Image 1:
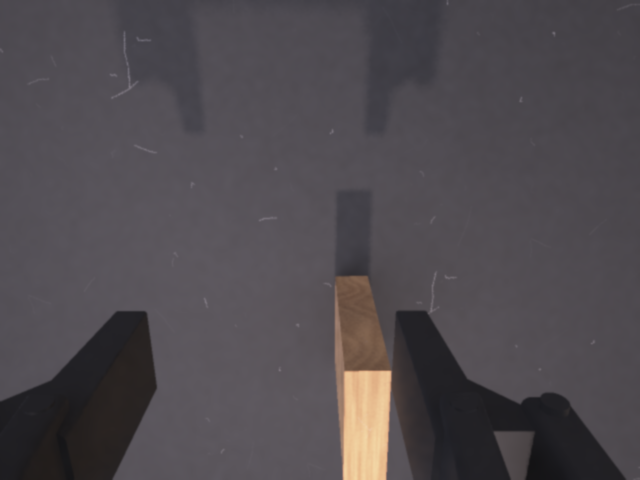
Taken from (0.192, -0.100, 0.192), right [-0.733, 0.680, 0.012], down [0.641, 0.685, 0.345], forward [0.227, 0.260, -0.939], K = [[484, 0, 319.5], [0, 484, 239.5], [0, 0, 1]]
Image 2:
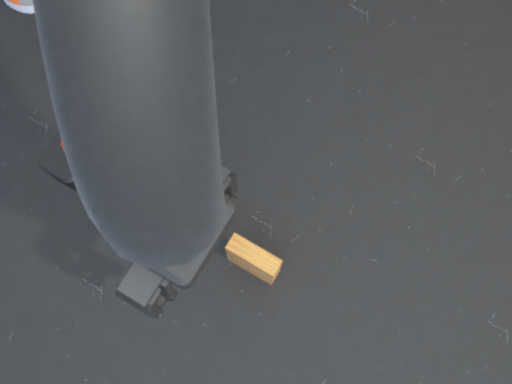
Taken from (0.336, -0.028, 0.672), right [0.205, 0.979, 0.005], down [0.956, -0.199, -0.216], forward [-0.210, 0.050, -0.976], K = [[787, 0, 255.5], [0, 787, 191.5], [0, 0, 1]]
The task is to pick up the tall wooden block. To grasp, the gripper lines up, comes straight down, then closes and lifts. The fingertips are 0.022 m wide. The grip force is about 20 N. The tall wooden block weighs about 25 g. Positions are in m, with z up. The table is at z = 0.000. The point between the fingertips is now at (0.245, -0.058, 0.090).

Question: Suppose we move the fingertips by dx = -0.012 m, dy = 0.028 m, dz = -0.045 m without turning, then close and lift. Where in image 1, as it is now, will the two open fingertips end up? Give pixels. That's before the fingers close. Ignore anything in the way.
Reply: (280, 307) and (452, 307)

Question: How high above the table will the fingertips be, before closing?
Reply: 0.044 m

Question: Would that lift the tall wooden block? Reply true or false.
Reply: true

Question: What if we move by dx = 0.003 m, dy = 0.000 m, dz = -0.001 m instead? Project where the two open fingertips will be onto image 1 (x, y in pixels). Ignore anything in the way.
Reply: (146, 355) and (384, 355)

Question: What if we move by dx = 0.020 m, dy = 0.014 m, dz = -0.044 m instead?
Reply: (185, 338) and (355, 338)

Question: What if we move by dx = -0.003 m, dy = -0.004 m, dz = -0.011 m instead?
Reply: (162, 311) and (386, 311)

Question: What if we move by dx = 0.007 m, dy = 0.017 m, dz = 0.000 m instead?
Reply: (184, 409) and (413, 408)
